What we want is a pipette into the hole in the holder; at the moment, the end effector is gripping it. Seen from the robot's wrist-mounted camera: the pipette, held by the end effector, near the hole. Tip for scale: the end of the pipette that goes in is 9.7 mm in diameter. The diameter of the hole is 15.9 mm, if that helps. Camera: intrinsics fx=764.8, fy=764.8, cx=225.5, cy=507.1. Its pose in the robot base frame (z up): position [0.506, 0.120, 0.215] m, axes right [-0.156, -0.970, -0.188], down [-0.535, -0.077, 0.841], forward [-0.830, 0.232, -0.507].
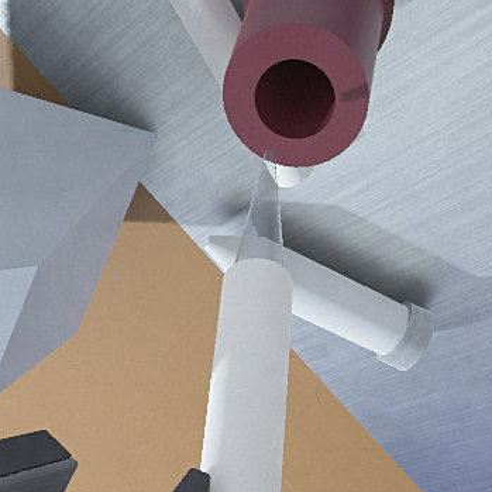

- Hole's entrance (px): (294, 100)
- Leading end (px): (269, 153)
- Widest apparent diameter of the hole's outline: 82 px
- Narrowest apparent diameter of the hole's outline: 78 px
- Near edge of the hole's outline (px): (305, 60)
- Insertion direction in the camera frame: [0.19, -0.84, 0.51]
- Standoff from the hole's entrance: 8.9 mm
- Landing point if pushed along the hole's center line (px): (276, 126)
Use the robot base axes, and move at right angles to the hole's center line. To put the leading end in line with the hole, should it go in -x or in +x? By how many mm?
5.1 mm +x
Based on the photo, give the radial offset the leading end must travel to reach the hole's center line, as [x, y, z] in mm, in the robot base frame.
[5.1, -4.0, 0.0]
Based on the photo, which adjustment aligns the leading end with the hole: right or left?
Right
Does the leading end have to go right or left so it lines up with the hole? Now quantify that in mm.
2.1 mm right
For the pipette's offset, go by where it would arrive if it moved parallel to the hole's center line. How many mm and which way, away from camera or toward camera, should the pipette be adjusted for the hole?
6.2 mm toward the camera.
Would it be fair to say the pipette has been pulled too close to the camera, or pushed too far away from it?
pushed
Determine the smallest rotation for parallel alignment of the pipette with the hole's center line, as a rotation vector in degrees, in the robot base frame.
[-5, 4, 0]
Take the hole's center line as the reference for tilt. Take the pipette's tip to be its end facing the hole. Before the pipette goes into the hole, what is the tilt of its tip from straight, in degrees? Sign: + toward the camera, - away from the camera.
+2.0°
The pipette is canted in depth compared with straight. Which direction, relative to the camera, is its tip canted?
Toward the camera
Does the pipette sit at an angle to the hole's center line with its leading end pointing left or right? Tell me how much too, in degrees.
6.3° left
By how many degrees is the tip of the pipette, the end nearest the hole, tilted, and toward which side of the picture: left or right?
6.3° to the left
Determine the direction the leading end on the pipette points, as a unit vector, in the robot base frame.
[0.07, 0.09, -0.99]
